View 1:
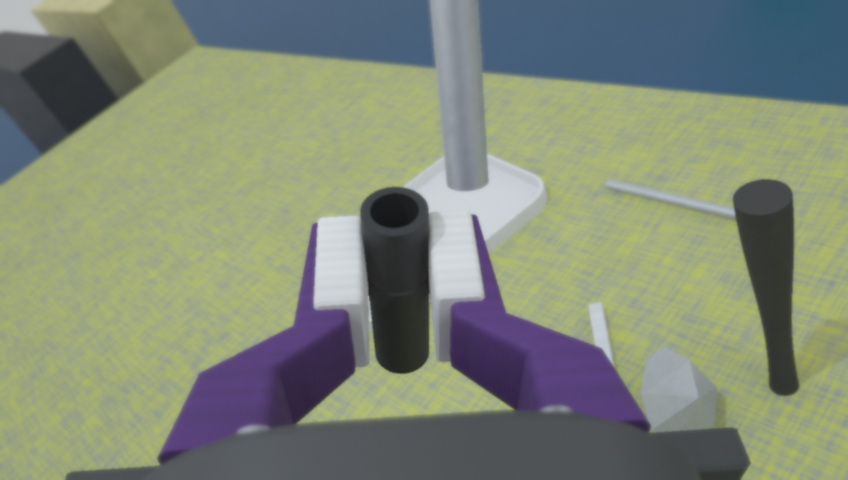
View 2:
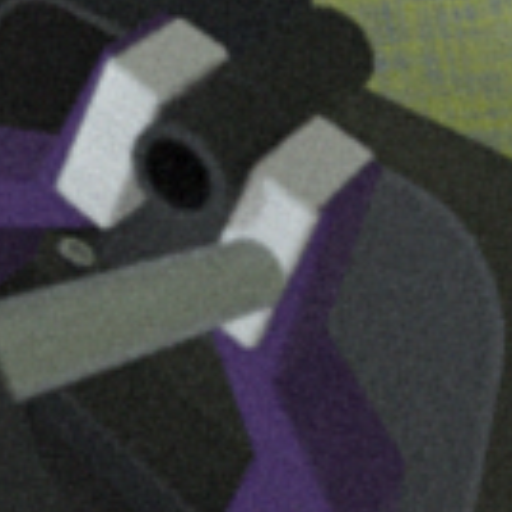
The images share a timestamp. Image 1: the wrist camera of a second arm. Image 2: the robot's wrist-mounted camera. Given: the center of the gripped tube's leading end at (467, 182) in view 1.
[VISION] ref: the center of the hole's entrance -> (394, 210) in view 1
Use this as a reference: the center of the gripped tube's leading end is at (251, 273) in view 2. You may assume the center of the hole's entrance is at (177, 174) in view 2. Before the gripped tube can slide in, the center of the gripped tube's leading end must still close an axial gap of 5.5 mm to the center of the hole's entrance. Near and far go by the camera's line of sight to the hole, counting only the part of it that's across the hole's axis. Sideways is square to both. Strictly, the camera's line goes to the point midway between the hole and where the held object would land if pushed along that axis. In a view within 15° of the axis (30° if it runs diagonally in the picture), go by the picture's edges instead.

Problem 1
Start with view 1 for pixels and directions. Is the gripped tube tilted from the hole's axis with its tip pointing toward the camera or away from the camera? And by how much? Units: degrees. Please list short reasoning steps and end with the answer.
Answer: If it were straight, the gripped tube would be seen about 47° from end-on
It's seen about 66° from end-on
Its tail end leans 66 - 47 = 19° away from the camera, so its tip points toward the camera
Answer: toward, 19 deg

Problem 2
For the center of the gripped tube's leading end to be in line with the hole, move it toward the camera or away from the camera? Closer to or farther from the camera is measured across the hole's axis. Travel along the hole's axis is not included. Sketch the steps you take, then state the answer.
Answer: View 1: tip at (467, 182), hole at (394, 210)
View 2: tip at (251, 273), hole at (177, 174)
Let g be the gap along the axis, d the offset away from view 1's camera, and s the offset to the right in view 1
s ≈ 11.9 mm
In view 1 it looks 3.8 mm out along the axis: 0.7 g + 0.71 d - 0.05 s = 3.8
In view 2 it looks 0.3 mm out along the axis: 0.62 g - 0.75 d - 0.21 s = 0.3
Solving: g = 5.5 mm, d = 0.8 mm
Answer: toward
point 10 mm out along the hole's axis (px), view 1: (391, 165)
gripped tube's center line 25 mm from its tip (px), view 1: (455, 23)
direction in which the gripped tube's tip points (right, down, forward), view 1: [0.10, 0.87, 0.48]
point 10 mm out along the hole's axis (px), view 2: (132, 211)
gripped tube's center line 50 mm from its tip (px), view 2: (23, 345)
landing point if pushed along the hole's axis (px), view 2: (274, 250)
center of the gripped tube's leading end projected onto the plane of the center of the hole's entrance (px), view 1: (466, 206)

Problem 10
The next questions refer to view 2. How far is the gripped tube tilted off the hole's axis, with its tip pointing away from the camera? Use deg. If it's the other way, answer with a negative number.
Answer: 18
